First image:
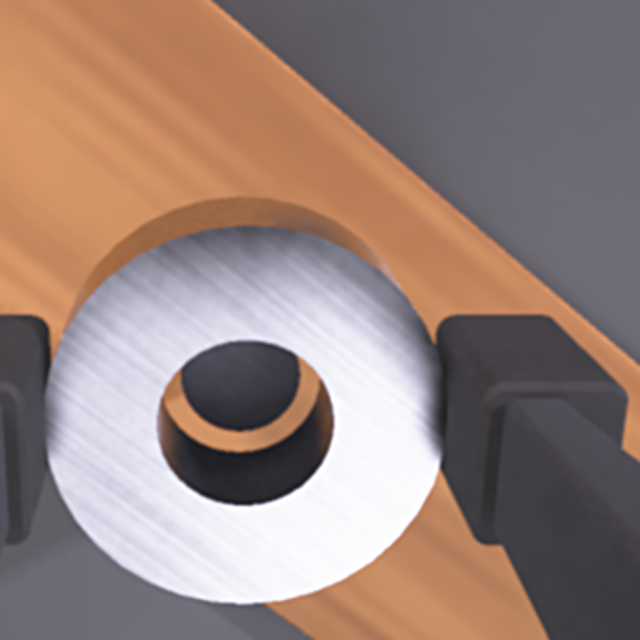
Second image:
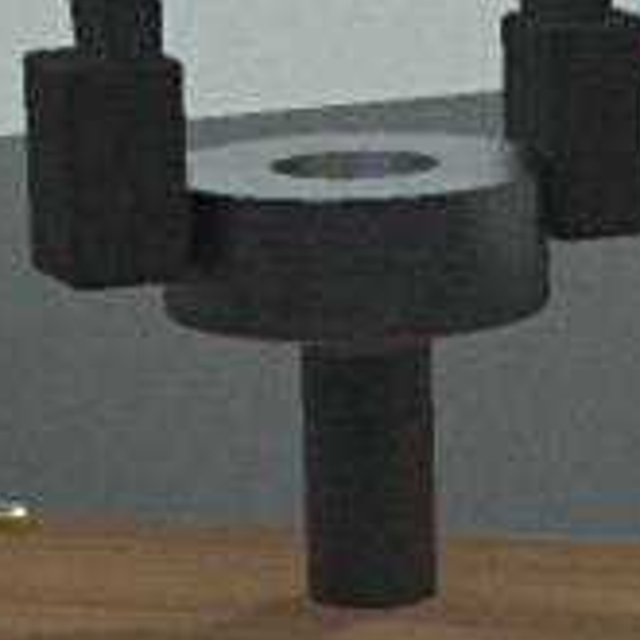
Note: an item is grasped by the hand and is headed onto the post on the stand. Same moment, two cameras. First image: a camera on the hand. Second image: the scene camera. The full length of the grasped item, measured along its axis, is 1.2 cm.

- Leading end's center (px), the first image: (239,376)
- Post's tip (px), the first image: (240,376)
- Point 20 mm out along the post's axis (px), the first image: (251,461)
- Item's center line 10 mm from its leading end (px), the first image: (244,417)
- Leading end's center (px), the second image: (358,305)
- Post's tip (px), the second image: (365,342)
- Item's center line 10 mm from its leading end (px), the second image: (354,187)
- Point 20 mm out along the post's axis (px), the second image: (358,103)
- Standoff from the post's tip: 3.0 mm
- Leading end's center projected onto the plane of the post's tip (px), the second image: (359,340)
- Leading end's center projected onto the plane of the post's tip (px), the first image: (238,366)
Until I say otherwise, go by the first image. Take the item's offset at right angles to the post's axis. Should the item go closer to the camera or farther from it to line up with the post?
Farther
